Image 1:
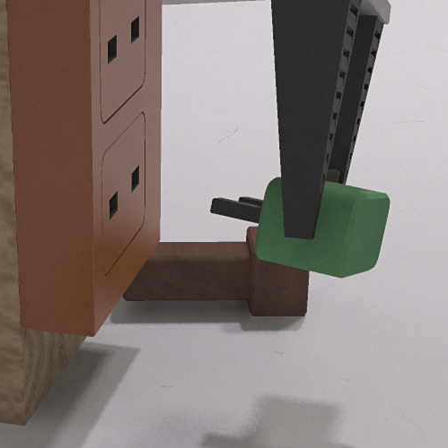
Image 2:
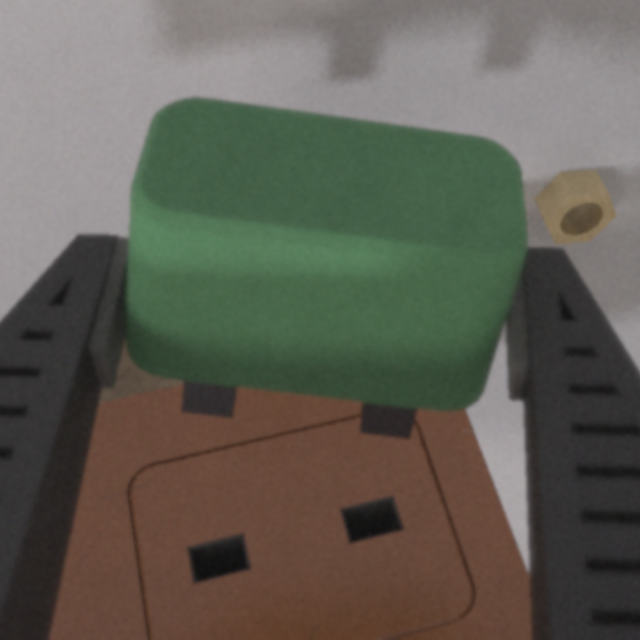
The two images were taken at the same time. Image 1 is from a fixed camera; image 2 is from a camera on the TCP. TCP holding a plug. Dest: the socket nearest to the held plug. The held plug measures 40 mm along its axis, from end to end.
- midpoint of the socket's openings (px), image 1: (124, 191)
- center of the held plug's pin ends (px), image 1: (228, 204)
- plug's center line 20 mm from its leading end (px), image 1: (297, 219)
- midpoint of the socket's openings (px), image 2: (296, 538)
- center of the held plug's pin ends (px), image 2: (297, 415)
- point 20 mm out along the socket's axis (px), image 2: (288, 460)
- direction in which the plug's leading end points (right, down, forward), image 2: [-0.16, 0.78, 0.61]
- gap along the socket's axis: 29.6 mm
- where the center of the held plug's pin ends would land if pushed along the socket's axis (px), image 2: (307, 535)
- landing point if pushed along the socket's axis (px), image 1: (123, 193)
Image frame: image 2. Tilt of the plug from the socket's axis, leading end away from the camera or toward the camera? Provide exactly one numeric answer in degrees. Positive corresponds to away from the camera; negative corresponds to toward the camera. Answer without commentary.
-5
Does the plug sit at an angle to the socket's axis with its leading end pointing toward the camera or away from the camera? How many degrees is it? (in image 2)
toward, 5°
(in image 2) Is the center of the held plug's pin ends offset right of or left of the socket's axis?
right
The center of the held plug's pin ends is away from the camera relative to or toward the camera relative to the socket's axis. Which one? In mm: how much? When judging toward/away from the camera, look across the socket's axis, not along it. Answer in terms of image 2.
away, 0.2 mm
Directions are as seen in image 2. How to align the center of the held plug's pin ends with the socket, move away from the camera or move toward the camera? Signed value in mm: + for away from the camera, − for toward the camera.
-0.2
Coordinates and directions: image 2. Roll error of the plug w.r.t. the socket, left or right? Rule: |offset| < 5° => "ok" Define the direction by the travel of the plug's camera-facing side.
left
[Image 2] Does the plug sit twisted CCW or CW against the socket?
It sits twisted 18° CW.
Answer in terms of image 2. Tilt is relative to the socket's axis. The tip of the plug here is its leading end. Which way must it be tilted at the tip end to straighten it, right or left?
right
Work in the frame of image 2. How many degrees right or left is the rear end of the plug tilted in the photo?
9° right.
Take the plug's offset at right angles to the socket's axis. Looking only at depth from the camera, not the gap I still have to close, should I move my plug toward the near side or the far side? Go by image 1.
Toward the far side.
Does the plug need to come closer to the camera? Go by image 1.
No.
